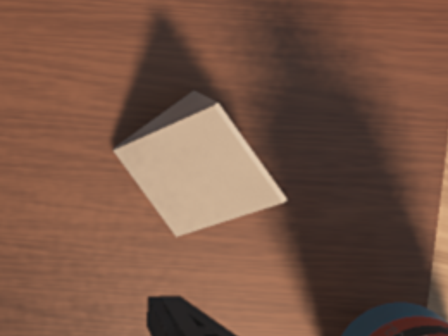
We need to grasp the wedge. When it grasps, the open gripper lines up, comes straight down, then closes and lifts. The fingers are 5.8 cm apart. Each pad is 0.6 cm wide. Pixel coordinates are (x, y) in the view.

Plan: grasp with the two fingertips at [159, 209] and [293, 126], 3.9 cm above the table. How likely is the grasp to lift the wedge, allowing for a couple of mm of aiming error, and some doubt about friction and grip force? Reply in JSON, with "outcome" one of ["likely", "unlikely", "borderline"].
{"outcome": "unlikely"}
